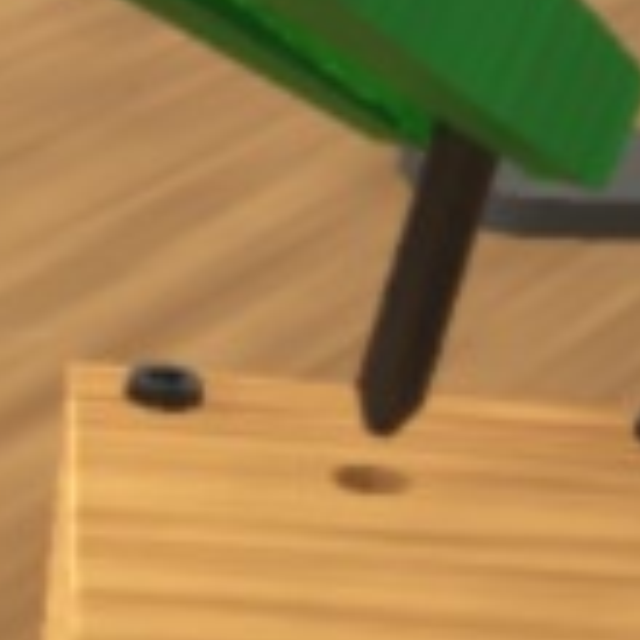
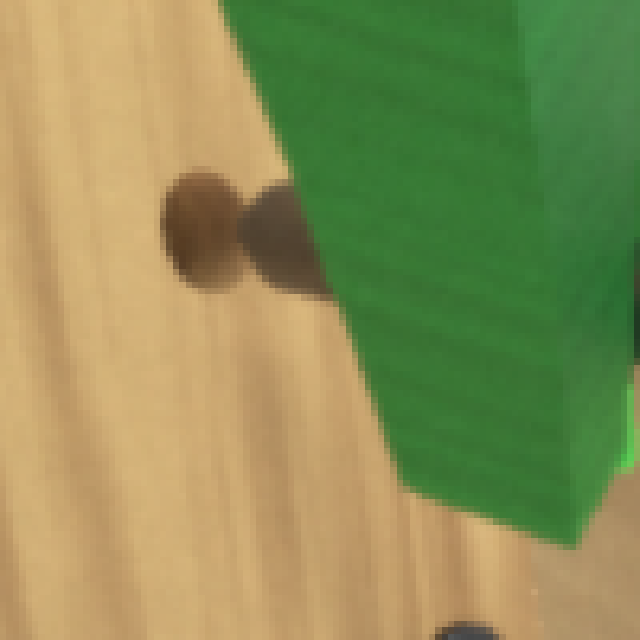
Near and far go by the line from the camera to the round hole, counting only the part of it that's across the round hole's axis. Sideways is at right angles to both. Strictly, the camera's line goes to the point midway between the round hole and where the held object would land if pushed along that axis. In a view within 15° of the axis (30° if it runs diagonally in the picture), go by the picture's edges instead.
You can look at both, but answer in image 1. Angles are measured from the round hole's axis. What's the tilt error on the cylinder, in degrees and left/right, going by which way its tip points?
10° left

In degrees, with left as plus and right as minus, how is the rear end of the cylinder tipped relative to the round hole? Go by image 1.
-10°

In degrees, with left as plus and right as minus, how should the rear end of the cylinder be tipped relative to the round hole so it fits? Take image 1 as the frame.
+10°

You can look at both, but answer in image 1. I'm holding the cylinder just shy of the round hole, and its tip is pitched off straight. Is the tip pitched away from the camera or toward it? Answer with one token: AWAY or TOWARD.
AWAY

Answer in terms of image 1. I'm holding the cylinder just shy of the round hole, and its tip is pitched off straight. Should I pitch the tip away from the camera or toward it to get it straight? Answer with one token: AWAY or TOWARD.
TOWARD
